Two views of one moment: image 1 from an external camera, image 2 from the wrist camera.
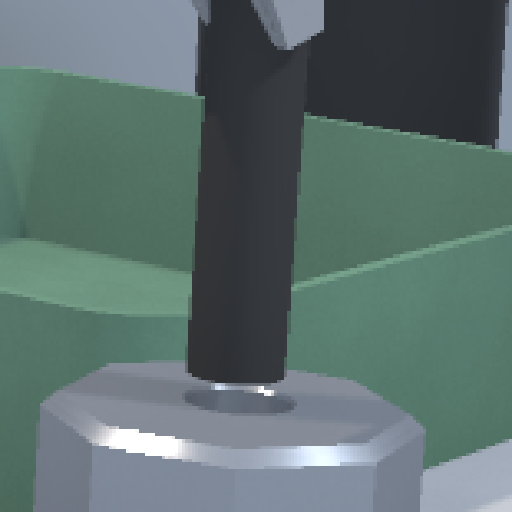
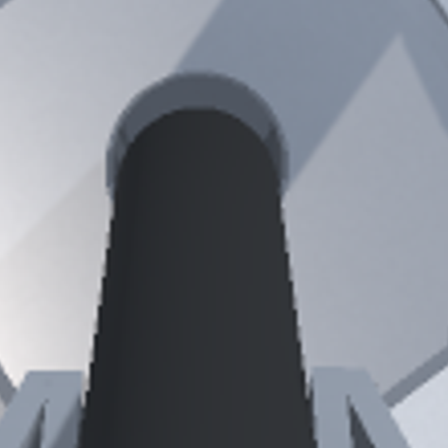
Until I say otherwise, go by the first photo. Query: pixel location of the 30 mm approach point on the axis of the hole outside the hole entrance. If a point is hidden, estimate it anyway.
(255,169)

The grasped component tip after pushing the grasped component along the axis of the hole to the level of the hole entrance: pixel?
(233,400)

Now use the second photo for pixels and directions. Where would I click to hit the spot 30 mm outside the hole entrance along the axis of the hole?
(197,294)

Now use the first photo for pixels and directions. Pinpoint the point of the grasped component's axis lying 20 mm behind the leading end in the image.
(246,219)

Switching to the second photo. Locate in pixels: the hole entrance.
(197,166)

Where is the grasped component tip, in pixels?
(197,191)

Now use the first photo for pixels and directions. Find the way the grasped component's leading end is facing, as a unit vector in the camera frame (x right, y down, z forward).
[-0.04, 0.98, 0.20]

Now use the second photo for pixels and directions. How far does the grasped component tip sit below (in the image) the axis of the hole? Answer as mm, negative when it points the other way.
0.9

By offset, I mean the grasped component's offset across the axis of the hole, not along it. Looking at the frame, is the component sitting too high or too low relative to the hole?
Too low

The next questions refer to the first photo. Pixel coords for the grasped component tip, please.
(235,372)

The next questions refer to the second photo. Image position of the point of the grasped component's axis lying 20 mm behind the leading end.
(197,276)

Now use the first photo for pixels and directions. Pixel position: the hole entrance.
(239,400)

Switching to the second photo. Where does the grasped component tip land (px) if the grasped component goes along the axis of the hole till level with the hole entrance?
(197,178)

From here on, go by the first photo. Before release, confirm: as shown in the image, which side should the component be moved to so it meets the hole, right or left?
Right
